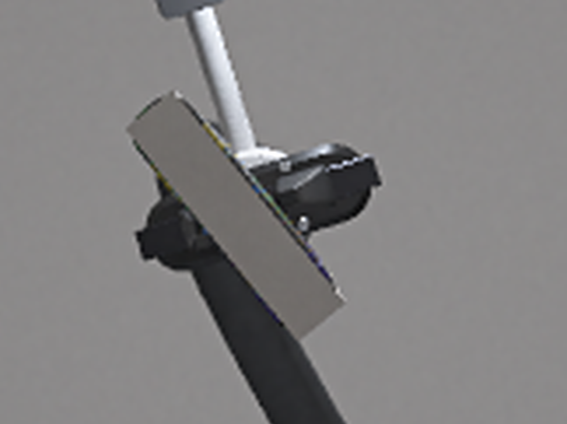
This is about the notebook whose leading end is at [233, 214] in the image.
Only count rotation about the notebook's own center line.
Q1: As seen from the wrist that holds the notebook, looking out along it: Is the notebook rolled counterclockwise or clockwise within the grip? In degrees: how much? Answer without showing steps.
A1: 21° clockwise

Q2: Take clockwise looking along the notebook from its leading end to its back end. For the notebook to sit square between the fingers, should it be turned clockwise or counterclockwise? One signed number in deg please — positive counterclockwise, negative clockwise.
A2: -21

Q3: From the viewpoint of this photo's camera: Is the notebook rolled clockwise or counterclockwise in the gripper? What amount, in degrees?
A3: 21° counterclockwise
